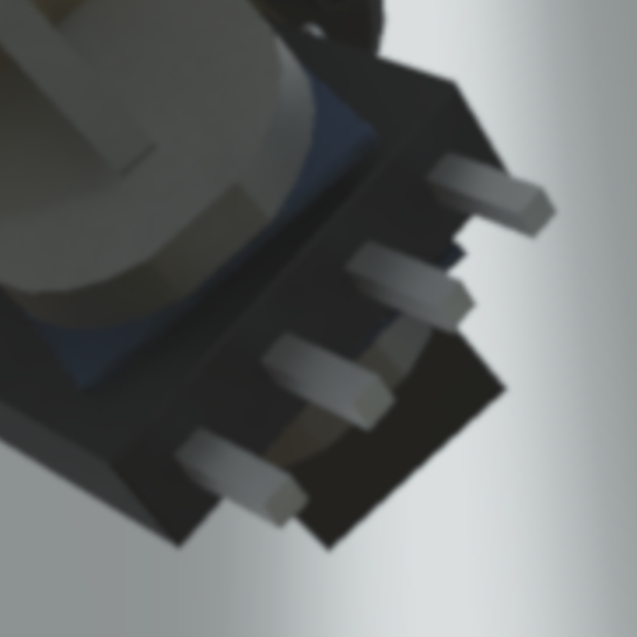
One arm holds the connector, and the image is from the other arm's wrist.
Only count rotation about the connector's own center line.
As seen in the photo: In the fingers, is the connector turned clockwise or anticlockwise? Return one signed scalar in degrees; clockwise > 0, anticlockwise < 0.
5

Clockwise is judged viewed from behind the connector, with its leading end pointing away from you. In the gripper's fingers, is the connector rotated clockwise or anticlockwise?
Anticlockwise
